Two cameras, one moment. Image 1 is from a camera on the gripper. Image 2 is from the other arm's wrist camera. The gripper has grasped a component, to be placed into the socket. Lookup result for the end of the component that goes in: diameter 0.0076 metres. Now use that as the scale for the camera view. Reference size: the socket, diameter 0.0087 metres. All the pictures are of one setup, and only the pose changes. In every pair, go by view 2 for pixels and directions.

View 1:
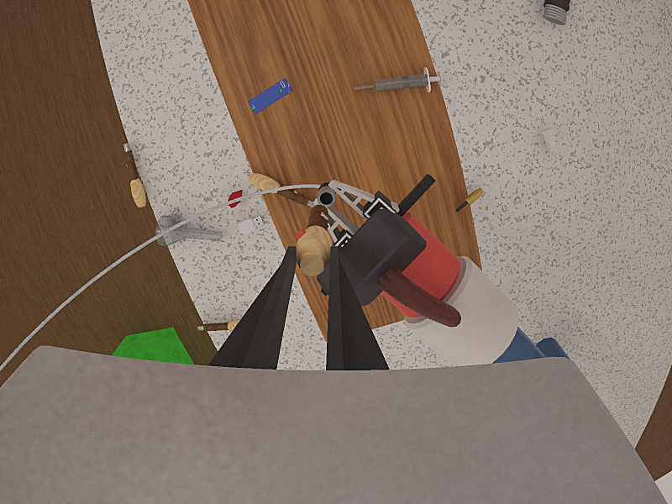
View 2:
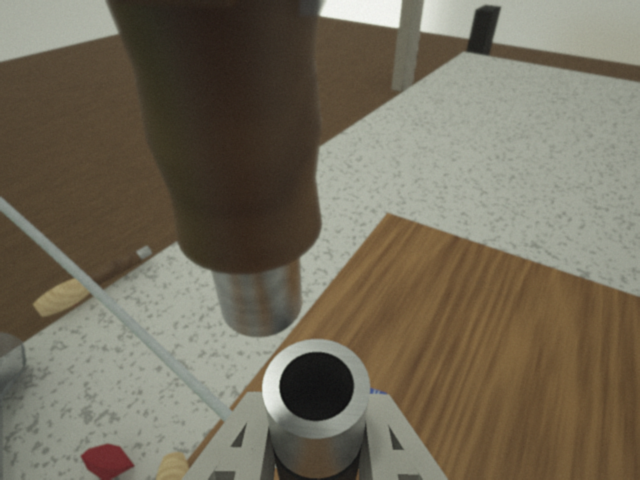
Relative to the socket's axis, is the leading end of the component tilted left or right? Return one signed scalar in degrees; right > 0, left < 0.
0

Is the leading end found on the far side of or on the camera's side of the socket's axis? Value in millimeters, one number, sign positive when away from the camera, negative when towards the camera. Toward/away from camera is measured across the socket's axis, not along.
1

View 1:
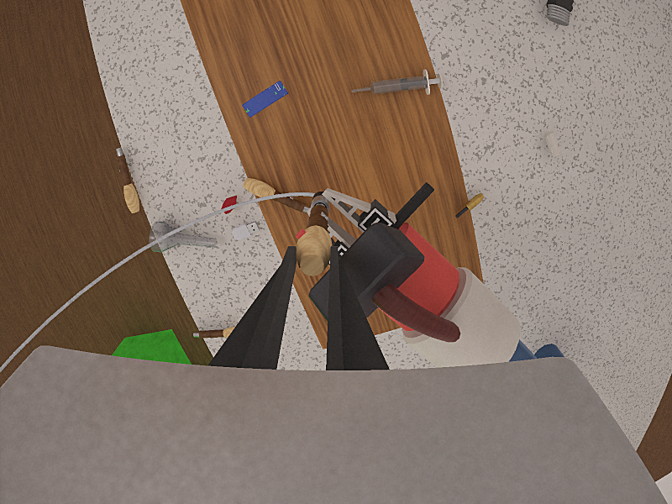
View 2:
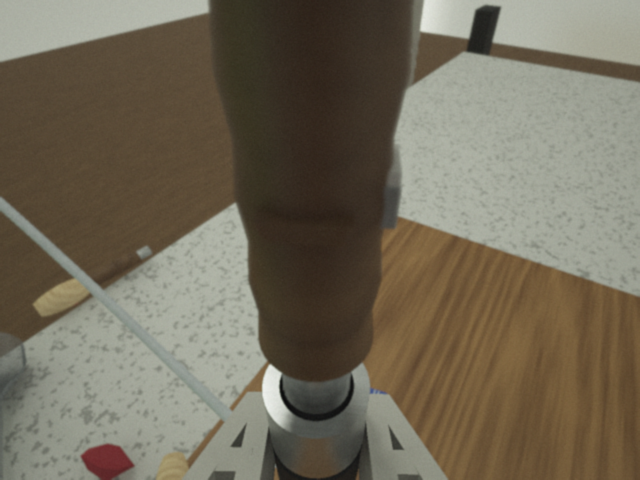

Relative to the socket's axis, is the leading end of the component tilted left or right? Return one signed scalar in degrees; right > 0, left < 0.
0

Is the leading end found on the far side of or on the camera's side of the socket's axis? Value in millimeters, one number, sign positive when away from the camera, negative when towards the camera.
0
